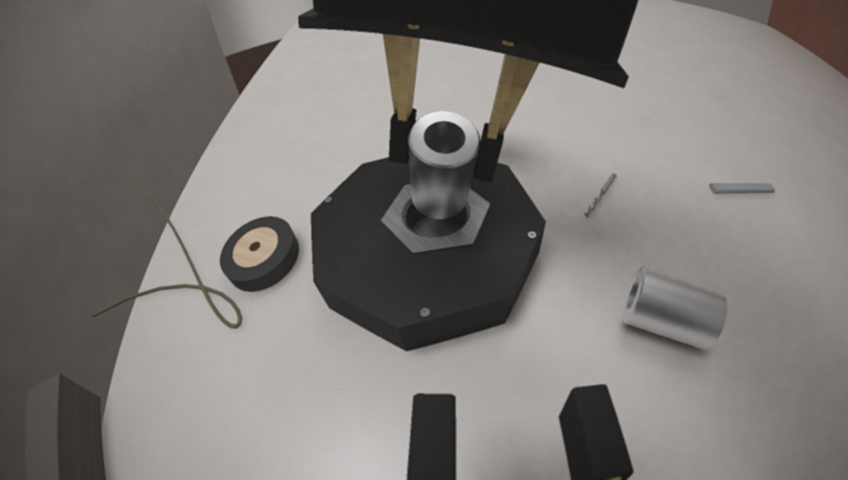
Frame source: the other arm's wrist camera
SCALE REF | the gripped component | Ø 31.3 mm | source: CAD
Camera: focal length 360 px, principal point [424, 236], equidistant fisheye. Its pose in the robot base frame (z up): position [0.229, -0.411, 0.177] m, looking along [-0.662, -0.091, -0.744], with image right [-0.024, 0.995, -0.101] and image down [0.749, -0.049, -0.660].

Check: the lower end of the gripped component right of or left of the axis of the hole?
Right
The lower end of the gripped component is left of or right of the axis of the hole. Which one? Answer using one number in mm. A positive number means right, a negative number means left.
3
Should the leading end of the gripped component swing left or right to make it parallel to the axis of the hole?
Right
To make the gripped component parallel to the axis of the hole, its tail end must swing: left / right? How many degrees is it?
Left, 5 degrees
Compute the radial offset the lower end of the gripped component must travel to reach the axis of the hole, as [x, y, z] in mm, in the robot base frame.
[6.3, -2.6, 0.0]
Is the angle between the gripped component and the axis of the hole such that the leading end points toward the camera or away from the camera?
Away
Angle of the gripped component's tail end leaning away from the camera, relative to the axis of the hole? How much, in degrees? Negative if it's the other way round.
-20
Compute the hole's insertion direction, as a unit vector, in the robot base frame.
[0.00, 0.00, -1.00]
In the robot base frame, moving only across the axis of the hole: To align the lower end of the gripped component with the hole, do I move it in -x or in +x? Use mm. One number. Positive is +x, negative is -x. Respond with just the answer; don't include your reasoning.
6
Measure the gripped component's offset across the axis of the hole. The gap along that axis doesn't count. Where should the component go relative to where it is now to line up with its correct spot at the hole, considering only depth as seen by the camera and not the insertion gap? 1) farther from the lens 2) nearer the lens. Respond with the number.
2
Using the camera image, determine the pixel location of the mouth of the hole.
[435, 211]
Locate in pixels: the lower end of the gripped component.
[439, 193]
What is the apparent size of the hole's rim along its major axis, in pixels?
62 px
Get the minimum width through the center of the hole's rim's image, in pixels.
43 px
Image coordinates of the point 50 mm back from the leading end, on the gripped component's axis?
[444, 138]
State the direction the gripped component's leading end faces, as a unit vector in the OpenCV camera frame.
[-0.01, 0.37, 0.93]
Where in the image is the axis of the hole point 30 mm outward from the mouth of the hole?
[431, 169]
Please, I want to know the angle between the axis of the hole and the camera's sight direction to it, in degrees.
46 degrees
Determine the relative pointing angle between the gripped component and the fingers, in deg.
21 degrees
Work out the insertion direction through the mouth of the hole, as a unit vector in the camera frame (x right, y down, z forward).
[0.10, 0.66, 0.74]
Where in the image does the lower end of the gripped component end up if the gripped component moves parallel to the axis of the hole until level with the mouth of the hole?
[440, 203]
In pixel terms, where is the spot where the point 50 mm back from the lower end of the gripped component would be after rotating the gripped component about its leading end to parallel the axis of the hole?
[431, 114]
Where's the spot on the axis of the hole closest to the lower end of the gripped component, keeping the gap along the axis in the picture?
[434, 201]
